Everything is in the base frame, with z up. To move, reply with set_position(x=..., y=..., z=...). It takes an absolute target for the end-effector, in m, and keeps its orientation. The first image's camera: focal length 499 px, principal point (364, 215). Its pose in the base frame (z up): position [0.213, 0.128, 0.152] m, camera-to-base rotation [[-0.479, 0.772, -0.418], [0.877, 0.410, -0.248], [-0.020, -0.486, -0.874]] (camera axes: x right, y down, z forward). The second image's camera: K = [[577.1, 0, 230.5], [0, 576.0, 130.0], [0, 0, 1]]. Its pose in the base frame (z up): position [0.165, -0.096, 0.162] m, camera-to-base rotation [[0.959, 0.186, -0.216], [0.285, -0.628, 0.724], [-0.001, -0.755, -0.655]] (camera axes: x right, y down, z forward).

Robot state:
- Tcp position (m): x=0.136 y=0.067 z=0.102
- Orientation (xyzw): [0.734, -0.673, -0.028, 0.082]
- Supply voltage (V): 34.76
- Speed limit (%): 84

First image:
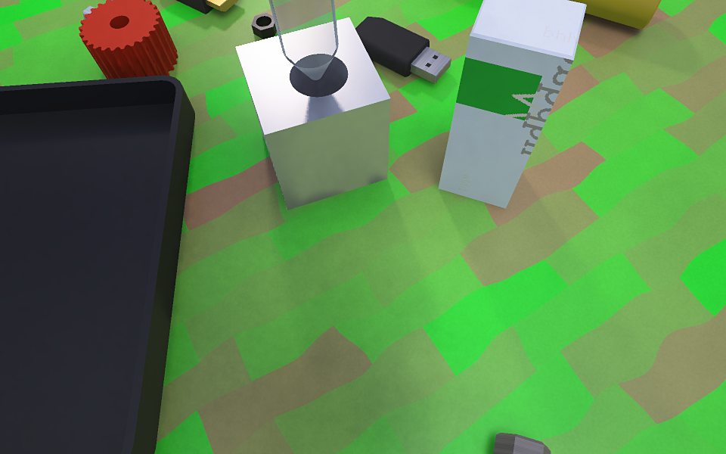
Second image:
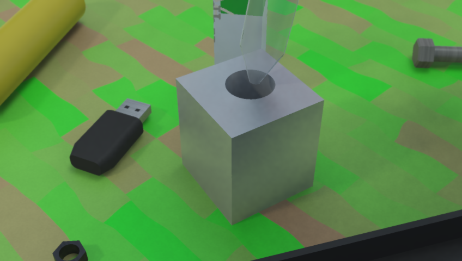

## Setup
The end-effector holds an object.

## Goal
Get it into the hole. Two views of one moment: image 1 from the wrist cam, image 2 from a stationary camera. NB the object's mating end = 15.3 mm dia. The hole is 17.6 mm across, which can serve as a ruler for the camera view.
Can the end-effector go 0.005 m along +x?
set_position(x=0.141, y=0.067, z=0.102)
